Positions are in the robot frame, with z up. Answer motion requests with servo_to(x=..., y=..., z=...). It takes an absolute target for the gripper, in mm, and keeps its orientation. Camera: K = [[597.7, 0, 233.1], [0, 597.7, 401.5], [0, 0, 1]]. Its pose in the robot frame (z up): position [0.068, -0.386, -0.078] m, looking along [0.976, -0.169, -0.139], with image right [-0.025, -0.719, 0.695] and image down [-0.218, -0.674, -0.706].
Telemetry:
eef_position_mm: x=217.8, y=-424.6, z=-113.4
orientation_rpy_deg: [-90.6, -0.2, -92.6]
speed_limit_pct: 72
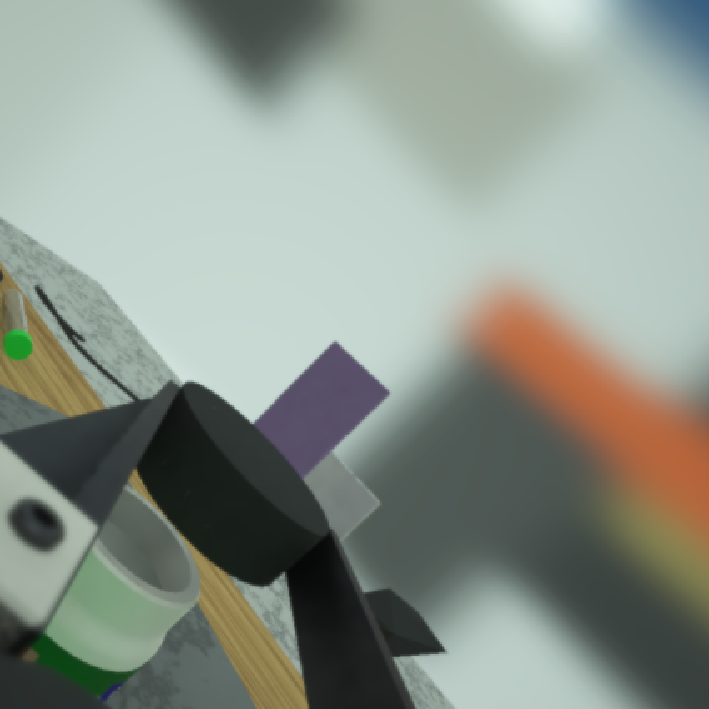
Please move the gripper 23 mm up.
servo_to(x=217.8, y=-424.6, z=-90.4)
